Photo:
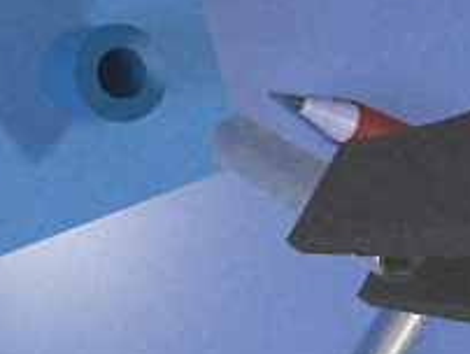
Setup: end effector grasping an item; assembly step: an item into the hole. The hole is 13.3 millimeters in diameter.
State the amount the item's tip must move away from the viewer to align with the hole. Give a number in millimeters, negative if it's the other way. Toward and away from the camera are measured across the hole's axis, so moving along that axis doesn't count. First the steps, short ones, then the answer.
Tip at (235, 142), hole at (122, 73)
Gap along the axis ≈ 43.9 mm
Pushed straight in, it lands at (163, 132)
Its miss has a component of 43.6 px away from the viewer
Scale that way ≈ 3.63 px/mm
Offset = 43.6 / 3.63 = 12.0 mm
Final answer: -12.0

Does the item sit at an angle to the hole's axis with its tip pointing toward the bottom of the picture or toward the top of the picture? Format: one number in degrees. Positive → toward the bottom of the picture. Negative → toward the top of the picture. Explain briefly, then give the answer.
Tip at (235, 142)
30 mm back along its center line: (304, 185)
If it were straight, that would be at (302, 152)
The difference has a component of 33.6 px toward the bottom of the picture
At about 4.99 px/mm, that's 33.6 / 4.99 = 6.7 mm
Its rear end leans asin(6.7 / 30) = 13° that way, so its tip points toward the top of the picture
Final answer: -13

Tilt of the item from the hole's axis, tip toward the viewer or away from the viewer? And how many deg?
3° toward

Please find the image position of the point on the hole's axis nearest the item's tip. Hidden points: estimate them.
(190, 73)
